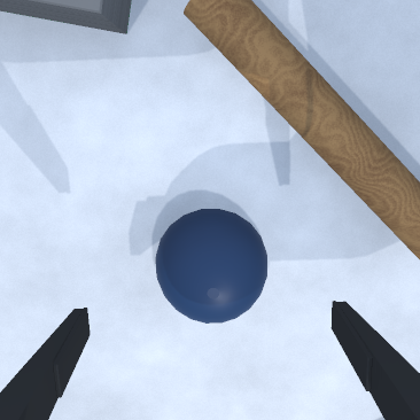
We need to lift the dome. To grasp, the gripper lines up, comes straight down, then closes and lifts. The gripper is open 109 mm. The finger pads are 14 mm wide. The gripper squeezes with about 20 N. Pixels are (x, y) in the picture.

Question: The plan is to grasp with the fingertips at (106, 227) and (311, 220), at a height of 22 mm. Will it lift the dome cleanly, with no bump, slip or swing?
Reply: No.
